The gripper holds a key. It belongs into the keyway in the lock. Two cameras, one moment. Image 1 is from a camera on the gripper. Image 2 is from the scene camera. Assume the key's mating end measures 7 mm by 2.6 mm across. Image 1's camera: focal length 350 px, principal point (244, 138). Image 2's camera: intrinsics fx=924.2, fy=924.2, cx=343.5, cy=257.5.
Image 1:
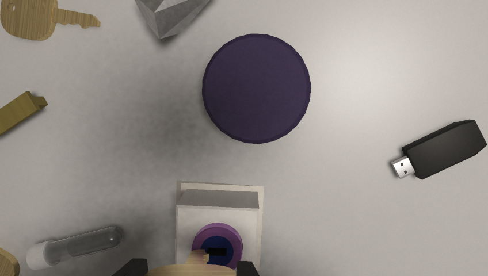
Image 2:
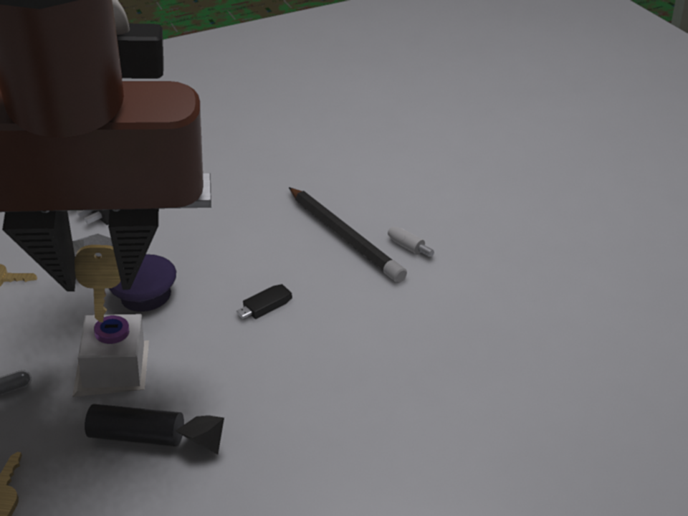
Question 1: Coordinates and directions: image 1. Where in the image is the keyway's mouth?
(216, 251)
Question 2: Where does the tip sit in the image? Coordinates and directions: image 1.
(201, 252)
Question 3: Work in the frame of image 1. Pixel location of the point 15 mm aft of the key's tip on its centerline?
(197, 263)
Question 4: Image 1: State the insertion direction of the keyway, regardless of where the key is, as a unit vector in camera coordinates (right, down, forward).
[0.01, -0.12, 0.99]
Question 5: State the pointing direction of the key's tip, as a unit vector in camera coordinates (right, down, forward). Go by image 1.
[-0.03, 0.08, 1.00]
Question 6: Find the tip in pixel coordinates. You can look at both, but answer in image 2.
(101, 320)
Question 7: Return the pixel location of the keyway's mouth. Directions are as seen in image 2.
(111, 326)
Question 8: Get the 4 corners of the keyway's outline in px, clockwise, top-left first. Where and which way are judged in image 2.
(104, 324), (118, 324), (117, 327), (104, 328)
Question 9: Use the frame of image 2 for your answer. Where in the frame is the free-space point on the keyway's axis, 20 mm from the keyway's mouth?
(108, 300)
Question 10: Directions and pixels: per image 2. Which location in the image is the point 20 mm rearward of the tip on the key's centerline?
(99, 290)
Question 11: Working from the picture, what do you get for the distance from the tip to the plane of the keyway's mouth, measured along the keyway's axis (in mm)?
3.3
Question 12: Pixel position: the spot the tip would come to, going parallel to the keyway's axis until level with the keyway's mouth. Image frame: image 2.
(101, 325)
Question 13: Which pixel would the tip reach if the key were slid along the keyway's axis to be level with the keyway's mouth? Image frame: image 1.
(202, 248)
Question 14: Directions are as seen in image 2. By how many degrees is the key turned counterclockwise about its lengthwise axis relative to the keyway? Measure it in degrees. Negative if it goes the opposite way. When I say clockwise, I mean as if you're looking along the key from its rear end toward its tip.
1
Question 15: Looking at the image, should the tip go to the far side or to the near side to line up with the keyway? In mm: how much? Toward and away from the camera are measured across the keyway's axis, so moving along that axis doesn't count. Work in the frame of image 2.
1.9 mm to the near side
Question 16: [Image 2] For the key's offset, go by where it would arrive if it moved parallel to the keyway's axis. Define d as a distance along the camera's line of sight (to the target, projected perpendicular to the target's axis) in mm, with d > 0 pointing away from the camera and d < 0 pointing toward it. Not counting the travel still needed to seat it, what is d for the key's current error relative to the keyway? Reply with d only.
1.9
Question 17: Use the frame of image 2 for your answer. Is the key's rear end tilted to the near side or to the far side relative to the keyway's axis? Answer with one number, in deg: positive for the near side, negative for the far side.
-11
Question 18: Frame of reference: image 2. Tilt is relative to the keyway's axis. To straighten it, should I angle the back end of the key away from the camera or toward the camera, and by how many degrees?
Toward the camera, 11 degrees
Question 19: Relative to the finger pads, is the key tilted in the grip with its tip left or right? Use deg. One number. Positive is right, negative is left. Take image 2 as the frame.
-2
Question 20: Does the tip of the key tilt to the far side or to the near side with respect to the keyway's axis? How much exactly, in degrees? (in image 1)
12° to the far side
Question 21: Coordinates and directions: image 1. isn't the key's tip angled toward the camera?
no
